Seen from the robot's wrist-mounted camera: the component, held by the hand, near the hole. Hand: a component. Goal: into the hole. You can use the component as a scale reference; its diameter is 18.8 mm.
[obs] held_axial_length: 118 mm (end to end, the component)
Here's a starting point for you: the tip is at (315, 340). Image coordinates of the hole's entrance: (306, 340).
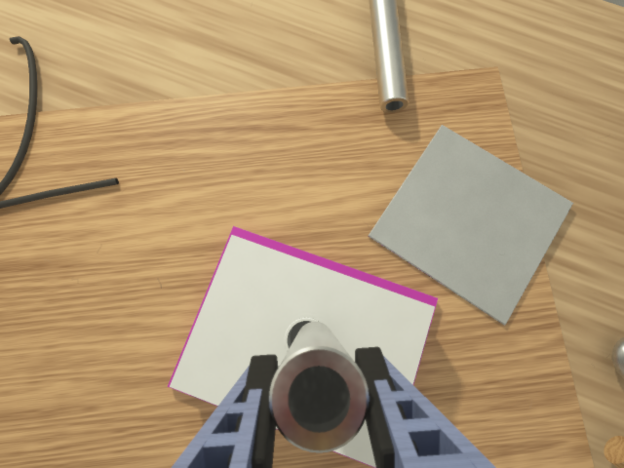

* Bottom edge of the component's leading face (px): (315, 359)
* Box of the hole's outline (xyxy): [287, 320, 325, 360]
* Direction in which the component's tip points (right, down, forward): [0.00, 0.20, 0.98]
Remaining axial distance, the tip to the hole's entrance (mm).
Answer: Hard to tell when looking along the axis: roughly 0 to 18 mm. A look from the side would help.
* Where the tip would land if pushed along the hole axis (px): (315, 340)
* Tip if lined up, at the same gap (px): (306, 340)
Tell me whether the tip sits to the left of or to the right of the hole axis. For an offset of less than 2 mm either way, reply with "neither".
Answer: Right
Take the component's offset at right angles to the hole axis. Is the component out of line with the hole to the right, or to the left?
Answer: right
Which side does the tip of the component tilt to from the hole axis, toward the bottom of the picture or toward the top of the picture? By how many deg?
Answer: 0°
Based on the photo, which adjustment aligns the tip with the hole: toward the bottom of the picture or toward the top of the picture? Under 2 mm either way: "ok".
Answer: ok
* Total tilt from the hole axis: 0°
